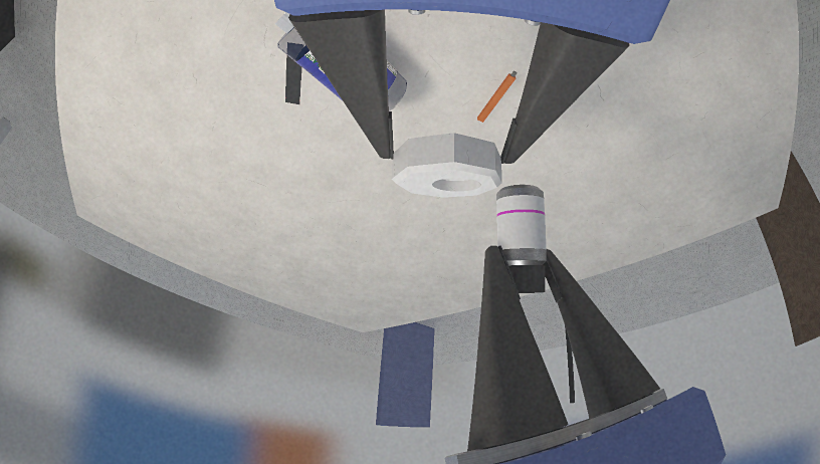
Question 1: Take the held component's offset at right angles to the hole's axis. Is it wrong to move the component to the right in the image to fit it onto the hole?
Yes
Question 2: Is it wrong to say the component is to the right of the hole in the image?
No
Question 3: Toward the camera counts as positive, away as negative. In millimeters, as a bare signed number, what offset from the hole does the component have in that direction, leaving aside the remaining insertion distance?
5
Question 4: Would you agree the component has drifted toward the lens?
Yes
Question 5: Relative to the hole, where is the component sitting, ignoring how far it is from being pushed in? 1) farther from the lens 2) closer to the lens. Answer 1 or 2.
2
